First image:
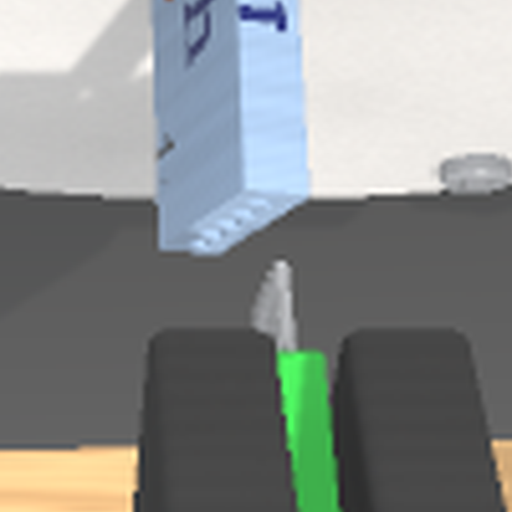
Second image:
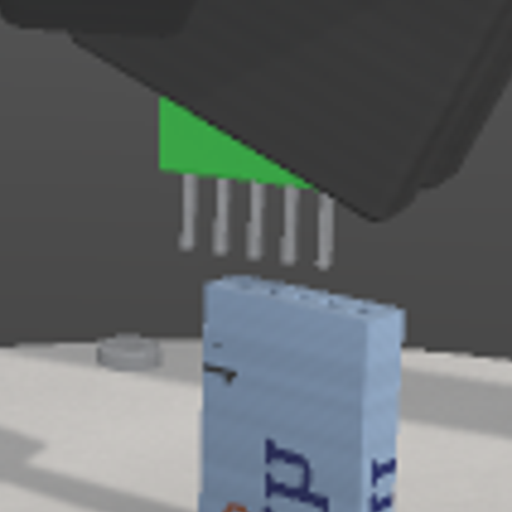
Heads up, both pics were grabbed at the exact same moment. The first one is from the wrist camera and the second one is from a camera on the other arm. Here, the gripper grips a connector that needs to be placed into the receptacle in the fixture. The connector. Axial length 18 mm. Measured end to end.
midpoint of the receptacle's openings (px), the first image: (231, 223)
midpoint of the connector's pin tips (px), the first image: (269, 284)
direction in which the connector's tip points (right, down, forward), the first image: [-0.03, -0.92, 0.39]
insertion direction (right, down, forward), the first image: [0.01, -0.93, 0.37]
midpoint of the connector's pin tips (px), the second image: (255, 256)
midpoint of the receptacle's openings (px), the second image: (302, 296)
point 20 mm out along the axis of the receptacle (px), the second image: (313, 20)
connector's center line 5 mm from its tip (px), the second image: (258, 188)
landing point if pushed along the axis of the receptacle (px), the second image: (254, 300)
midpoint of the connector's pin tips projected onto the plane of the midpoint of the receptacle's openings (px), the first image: (267, 235)

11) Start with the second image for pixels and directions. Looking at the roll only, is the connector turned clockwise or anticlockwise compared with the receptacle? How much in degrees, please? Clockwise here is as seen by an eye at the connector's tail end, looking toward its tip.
17° anticlockwise

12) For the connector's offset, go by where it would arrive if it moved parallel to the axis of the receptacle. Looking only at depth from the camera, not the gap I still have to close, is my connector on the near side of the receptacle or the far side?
It's on the near side.

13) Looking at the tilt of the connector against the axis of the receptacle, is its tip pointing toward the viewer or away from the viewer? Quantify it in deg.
2° away

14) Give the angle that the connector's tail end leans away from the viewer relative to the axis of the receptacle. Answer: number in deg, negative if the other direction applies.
-2

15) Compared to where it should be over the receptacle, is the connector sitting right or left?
left
